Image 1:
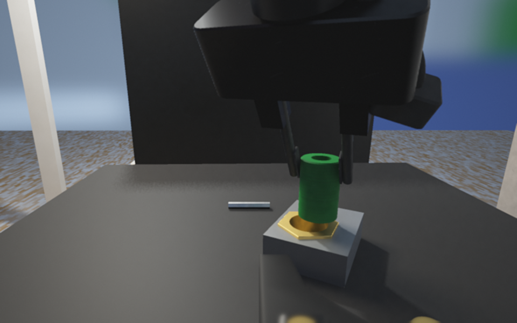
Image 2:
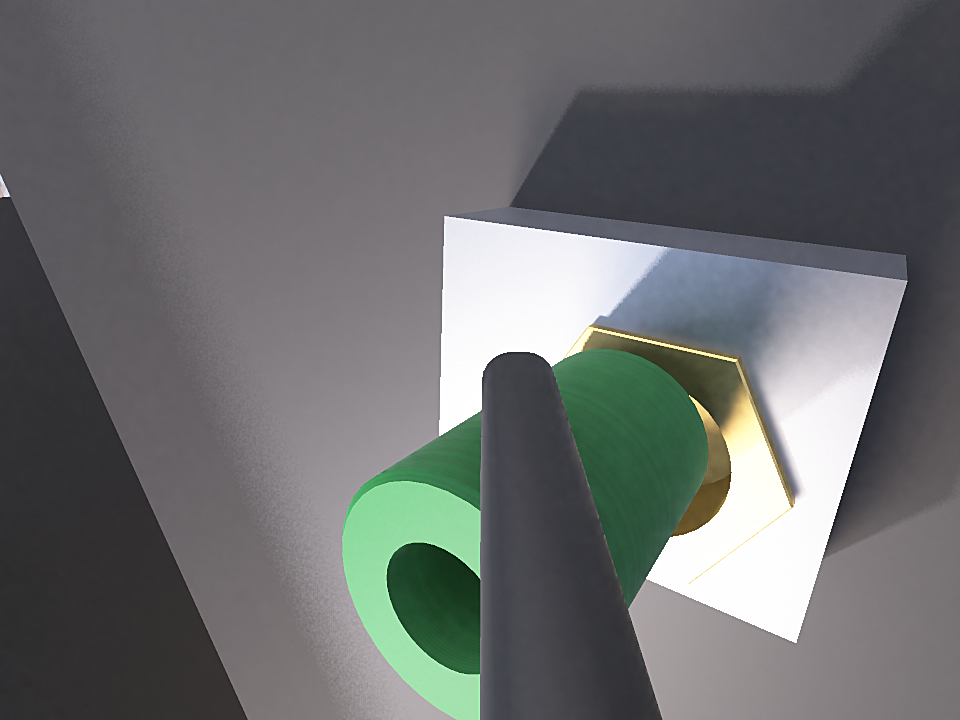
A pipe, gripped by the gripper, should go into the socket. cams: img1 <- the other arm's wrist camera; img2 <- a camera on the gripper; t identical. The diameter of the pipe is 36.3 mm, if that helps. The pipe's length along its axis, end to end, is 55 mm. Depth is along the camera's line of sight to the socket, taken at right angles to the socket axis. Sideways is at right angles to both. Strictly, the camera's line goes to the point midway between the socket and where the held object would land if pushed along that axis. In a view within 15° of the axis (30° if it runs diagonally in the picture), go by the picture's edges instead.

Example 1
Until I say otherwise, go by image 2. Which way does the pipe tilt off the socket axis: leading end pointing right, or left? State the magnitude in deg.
0°
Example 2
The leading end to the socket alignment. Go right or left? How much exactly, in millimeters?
6.4 mm right
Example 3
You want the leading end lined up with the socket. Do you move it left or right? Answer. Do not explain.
Right
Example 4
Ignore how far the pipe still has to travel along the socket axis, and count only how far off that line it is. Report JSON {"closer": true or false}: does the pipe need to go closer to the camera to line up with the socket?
{"closer": false}
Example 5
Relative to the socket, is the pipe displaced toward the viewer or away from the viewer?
Toward the viewer
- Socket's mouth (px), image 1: (308, 222)
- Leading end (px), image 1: (317, 214)
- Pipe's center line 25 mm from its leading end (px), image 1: (319, 189)
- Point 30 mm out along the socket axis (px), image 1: (310, 193)
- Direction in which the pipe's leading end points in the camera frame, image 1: [-0.01, 0.96, 0.27]
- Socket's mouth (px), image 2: (638, 457)
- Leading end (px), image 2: (611, 438)
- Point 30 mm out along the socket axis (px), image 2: (577, 529)
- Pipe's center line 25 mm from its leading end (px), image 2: (553, 496)
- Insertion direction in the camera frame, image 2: [0.55, -0.28, 0.79]
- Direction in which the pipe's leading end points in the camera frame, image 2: [0.55, -0.28, 0.79]
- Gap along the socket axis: 8.5 mm
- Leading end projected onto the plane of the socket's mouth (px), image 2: (627, 422)
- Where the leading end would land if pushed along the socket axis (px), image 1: (316, 222)
